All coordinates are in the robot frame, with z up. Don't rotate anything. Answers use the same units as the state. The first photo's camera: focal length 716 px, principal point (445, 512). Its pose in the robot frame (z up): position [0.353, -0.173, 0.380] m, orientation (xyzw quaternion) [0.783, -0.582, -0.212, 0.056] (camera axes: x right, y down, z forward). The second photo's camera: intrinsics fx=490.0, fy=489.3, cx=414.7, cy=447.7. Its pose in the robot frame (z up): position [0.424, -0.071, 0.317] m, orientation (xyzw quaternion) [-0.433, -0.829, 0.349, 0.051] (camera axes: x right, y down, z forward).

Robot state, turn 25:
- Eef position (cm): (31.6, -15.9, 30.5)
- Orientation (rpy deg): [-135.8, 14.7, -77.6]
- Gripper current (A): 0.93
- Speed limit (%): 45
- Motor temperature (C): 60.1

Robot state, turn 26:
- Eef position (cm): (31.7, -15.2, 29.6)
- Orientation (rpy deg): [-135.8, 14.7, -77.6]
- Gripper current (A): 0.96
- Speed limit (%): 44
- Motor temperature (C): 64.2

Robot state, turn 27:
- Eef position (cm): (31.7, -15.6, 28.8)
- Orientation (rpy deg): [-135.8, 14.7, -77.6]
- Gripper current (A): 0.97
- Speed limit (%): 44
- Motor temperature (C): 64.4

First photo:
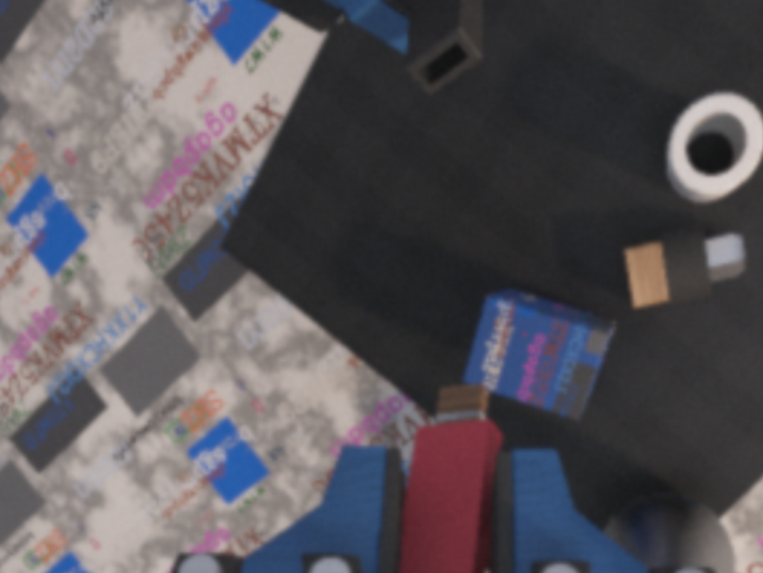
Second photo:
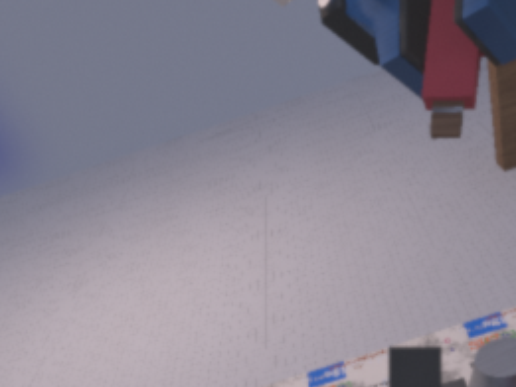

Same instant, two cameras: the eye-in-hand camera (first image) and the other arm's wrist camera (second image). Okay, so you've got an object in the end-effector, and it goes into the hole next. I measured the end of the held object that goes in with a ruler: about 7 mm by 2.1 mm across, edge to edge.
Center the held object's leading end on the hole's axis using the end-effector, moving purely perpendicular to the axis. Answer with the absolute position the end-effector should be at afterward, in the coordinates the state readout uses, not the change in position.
(32.9, -15.2, 30.1)
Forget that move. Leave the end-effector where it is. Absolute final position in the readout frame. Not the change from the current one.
(31.7, -15.6, 28.8)
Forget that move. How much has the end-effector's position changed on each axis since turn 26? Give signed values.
(0.0, -0.4, -0.8)
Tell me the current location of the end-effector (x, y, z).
(31.7, -15.6, 28.8)
